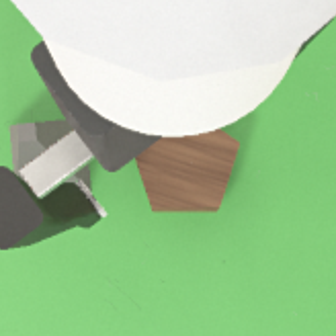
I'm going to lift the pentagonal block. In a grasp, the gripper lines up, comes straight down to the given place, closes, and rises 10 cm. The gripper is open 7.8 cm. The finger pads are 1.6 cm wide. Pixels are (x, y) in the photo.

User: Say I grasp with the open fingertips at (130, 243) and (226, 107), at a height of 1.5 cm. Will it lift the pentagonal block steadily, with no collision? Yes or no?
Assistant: Yes
